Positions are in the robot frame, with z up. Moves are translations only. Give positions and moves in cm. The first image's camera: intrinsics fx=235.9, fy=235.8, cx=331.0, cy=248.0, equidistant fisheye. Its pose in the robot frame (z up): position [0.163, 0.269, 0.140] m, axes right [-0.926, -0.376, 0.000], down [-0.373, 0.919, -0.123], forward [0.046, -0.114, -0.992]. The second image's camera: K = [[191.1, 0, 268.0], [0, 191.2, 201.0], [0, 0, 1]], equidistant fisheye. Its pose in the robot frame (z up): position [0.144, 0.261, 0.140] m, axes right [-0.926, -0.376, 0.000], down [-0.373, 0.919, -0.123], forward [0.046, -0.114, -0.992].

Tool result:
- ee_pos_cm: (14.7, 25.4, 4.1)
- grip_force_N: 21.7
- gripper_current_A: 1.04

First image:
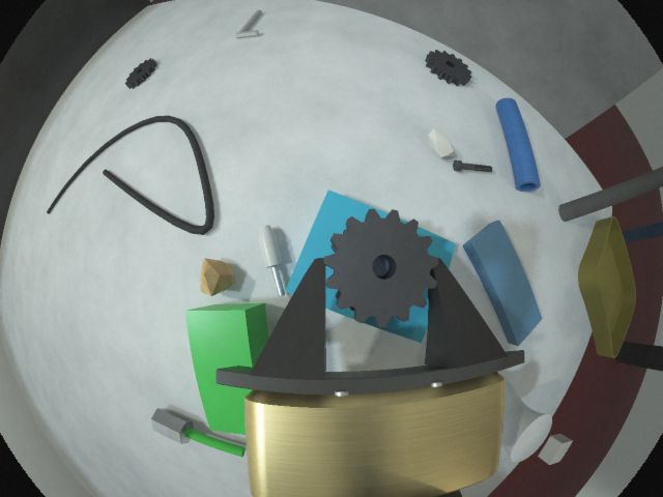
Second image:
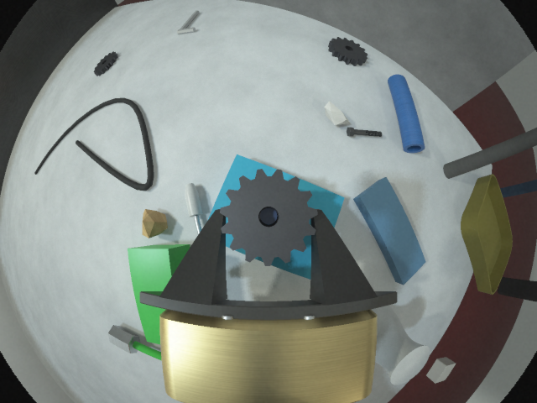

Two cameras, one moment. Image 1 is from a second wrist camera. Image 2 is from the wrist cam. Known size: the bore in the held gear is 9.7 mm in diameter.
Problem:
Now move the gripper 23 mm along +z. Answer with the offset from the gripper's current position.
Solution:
(0.0, 0.0, 2.3)
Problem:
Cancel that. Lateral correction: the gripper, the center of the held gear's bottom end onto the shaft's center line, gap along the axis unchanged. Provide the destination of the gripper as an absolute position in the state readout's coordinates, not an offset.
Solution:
(14.7, 25.3, 4.1)
